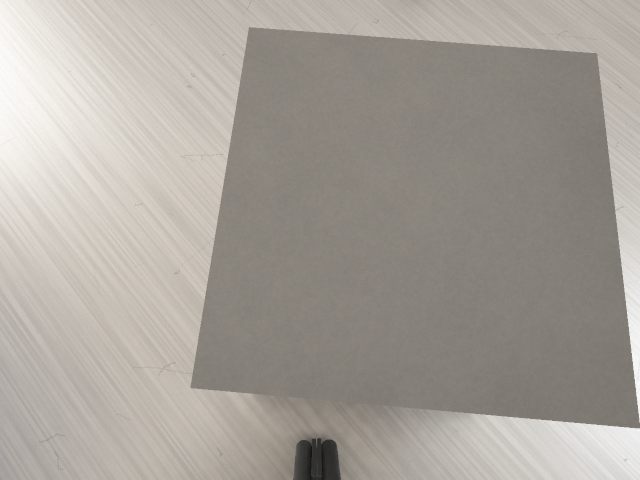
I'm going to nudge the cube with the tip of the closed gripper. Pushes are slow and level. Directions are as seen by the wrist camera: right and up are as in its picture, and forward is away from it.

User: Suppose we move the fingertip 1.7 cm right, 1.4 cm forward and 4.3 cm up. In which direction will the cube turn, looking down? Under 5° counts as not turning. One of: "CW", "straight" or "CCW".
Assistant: straight
